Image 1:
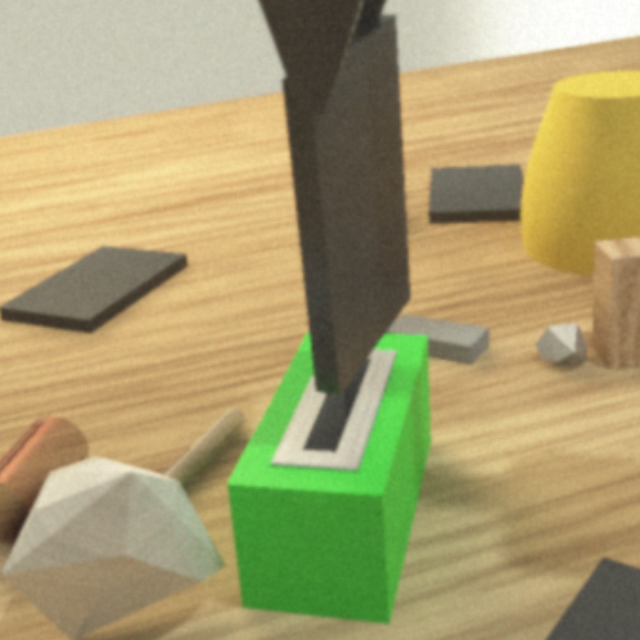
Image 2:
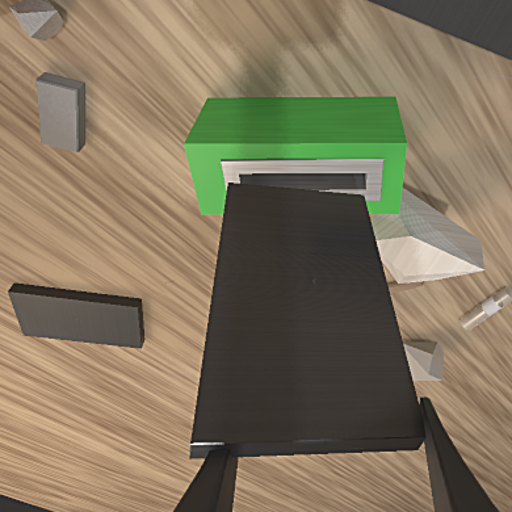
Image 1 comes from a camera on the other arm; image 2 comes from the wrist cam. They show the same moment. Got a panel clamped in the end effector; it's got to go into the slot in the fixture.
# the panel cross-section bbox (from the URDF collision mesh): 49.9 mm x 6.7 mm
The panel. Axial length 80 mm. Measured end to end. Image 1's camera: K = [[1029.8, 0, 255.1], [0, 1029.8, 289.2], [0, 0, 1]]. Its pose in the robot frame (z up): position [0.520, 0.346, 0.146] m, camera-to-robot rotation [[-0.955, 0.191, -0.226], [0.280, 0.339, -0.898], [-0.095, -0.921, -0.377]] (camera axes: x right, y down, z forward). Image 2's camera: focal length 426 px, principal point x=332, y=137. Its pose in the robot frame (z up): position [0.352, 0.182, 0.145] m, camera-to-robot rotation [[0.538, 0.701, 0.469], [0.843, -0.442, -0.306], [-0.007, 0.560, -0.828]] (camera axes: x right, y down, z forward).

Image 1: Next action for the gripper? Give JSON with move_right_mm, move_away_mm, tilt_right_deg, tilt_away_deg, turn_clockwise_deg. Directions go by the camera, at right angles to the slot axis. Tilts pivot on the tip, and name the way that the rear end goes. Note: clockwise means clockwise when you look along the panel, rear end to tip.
{"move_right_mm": -8.2, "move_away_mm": 1.0, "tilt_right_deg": 1, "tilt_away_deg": 7, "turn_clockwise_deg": -13}
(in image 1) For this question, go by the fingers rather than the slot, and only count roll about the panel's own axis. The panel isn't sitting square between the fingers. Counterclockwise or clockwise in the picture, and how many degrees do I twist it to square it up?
Counterclockwise, 13°
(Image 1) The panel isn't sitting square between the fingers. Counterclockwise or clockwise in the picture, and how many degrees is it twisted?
Clockwise, 13°
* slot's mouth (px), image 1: x=339, y=401
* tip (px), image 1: x=366, y=342
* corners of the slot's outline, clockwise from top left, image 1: x=341, y=357, x=371, y=358, x=336, y=452, x=301, y=450
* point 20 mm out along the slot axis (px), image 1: x=334, y=334
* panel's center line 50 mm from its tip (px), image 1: x=352, y=167
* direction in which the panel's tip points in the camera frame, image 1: [0.12, 0.87, 0.48]
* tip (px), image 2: x=296, y=195
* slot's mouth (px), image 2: x=303, y=181
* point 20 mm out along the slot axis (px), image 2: x=299, y=216
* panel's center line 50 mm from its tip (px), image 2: x=304, y=318
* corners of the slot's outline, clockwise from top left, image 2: x=238, y=173, x=366, y=173, x=366, y=189, x=241, y=190
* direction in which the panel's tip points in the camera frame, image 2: [-0.11, -0.55, 0.83]
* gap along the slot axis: 17.5 mm
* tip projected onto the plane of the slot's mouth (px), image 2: x=300, y=166
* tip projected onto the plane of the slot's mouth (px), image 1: x=369, y=400
